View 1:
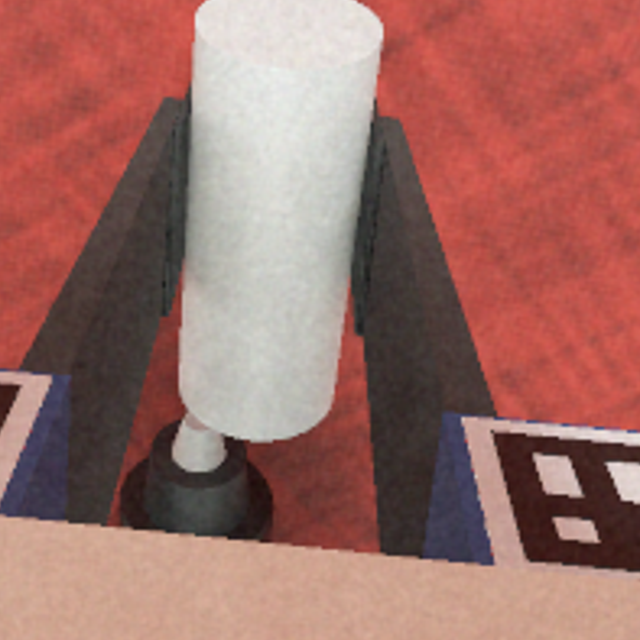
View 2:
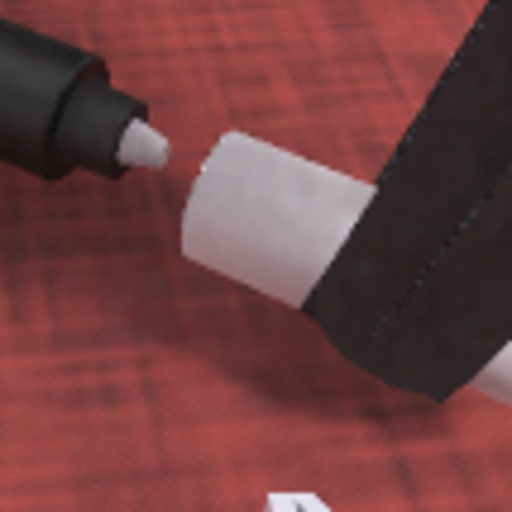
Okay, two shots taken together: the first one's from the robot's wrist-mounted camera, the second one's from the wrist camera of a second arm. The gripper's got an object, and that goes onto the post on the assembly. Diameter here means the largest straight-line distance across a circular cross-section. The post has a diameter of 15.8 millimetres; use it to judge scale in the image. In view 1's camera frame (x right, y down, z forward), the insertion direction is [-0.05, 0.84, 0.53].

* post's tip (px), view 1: (200, 419)
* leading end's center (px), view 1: (256, 385)
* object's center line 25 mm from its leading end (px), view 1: (269, 238)
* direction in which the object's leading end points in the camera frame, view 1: [-0.06, 0.84, 0.53]
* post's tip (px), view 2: (164, 155)
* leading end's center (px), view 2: (210, 193)
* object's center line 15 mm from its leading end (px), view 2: (299, 231)
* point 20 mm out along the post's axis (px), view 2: (276, 202)
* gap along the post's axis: 12 mm
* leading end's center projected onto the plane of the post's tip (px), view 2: (144, 165)
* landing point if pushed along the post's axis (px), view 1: (251, 445)

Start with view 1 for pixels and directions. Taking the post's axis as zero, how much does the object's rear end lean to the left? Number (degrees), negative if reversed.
0

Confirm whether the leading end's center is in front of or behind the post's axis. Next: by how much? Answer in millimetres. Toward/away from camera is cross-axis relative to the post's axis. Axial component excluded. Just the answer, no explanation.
4 mm in front
